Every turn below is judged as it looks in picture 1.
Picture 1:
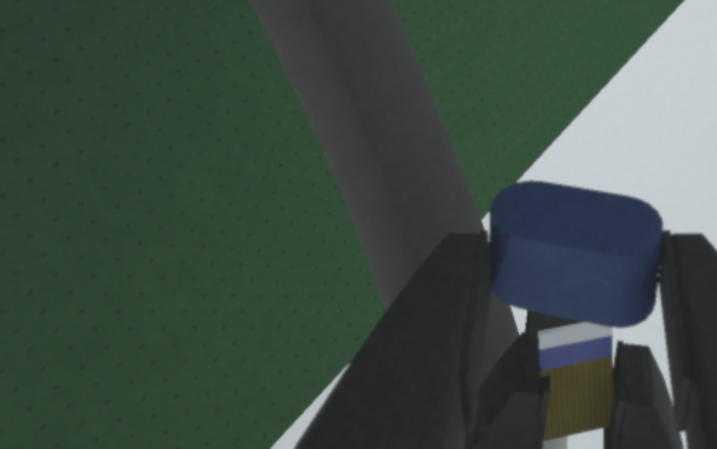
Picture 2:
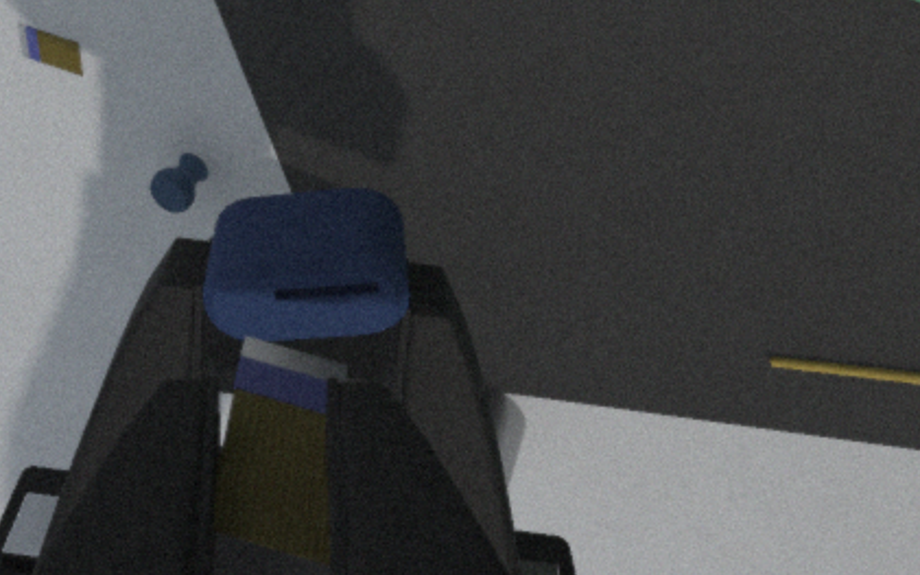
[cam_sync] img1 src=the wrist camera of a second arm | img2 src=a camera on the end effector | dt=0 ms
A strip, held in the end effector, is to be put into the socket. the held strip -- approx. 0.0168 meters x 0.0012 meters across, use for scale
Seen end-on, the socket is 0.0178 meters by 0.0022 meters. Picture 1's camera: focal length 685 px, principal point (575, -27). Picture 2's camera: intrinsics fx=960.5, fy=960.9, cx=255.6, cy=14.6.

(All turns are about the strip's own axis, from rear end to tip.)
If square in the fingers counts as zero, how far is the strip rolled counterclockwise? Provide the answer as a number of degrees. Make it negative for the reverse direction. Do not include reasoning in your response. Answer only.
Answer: 14

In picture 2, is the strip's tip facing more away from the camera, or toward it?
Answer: away
